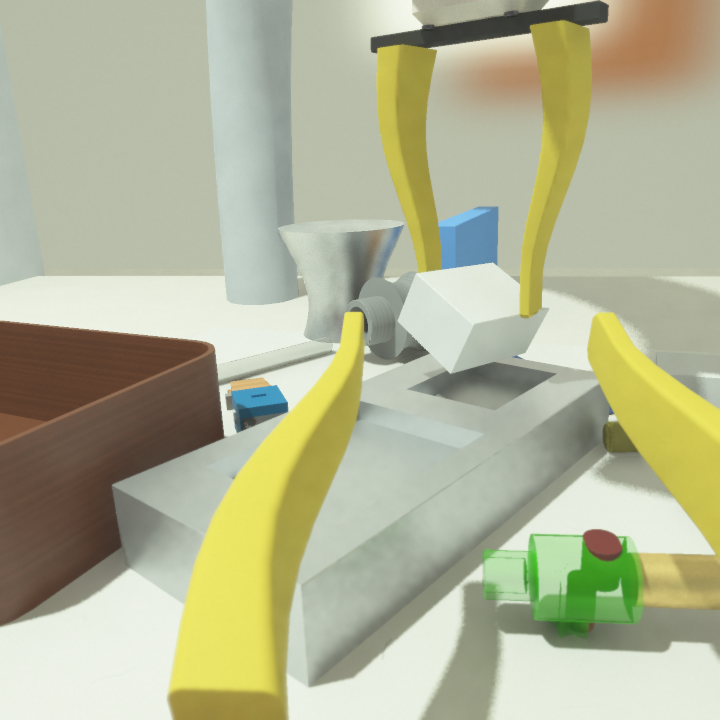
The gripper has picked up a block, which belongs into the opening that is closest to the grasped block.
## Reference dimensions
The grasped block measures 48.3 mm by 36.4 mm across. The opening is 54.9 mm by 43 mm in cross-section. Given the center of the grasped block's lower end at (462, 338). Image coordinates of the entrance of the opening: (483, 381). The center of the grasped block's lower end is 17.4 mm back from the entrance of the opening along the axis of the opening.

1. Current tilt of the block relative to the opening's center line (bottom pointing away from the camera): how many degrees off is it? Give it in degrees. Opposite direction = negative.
18
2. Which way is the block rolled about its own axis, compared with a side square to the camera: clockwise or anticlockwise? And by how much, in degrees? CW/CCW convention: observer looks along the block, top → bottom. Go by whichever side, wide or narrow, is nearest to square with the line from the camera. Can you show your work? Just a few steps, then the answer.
Across its bottom, its midline runs from (436, 314) to (488, 363)
Square to the camera, that would run from (425, 321) to (499, 354)
So it's rolled about 33° clockwise
Answer: clockwise, 33°
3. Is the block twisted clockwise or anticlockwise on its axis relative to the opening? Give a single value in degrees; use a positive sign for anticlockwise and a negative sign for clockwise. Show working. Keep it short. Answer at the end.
Across its bottom, its midline runs from (436, 314) to (488, 363)
Matched to the opening, that would run from (432, 316) to (493, 361)
So it's rolled about 11° clockwise
Answer: -11
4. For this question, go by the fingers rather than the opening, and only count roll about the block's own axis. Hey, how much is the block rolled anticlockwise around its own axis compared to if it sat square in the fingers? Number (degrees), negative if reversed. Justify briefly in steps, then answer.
Across its bottom, its midline runs from (436, 314) to (488, 363)
Square in the fingers, that would run from (429, 317) to (495, 359)
So it's rolled about 18° clockwise
Answer: -18
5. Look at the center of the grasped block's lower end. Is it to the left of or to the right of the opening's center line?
left
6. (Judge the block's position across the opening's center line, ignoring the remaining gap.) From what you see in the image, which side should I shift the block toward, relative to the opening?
The right
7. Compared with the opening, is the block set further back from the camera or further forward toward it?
Further back
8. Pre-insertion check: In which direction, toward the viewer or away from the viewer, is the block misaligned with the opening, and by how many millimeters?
Away from the viewer, 7.9 mm
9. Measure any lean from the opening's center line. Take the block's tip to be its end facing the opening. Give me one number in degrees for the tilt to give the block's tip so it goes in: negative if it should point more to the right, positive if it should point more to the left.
-21°
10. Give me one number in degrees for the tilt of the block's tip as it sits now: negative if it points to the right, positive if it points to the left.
+21°
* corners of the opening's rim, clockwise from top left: (406, 389), (474, 358), (557, 373), (494, 410)
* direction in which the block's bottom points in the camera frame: [-0.27, 0.76, 0.58]
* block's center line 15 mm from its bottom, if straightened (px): (462, 304)
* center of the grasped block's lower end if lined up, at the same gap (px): (484, 343)
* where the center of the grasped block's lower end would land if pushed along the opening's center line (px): (461, 375)
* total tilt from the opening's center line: 27°
